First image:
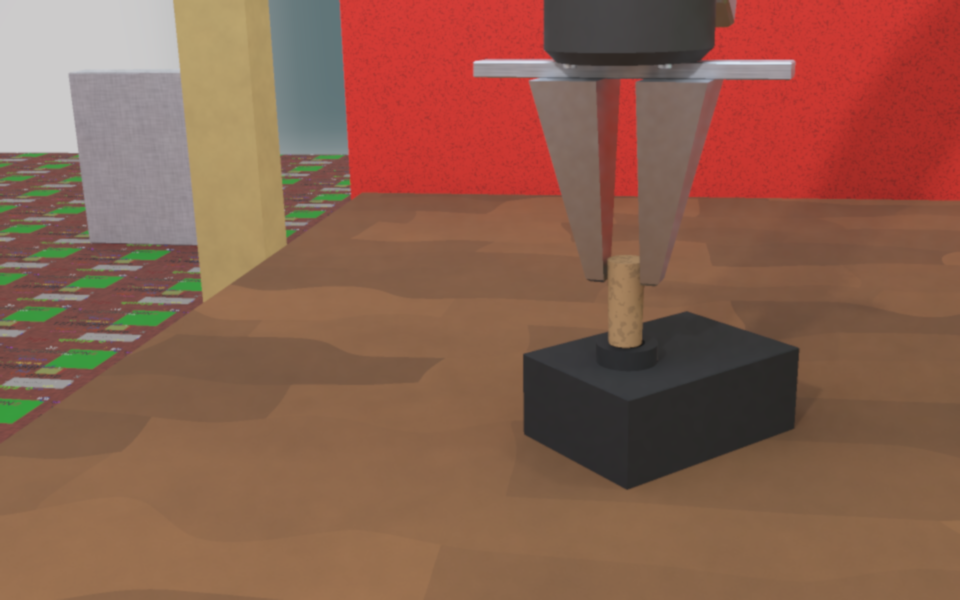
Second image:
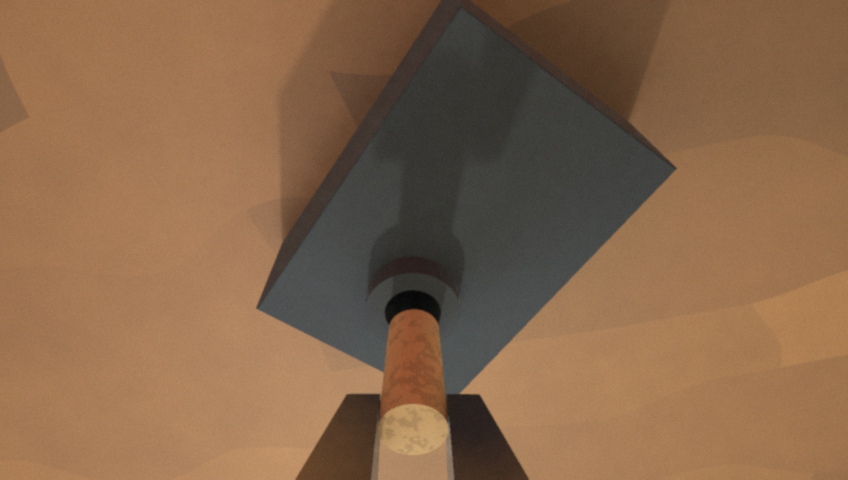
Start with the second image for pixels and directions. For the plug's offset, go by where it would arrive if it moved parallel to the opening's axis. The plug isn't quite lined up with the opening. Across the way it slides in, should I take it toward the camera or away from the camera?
toward
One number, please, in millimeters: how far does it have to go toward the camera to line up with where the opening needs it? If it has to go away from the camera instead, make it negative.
+4 mm
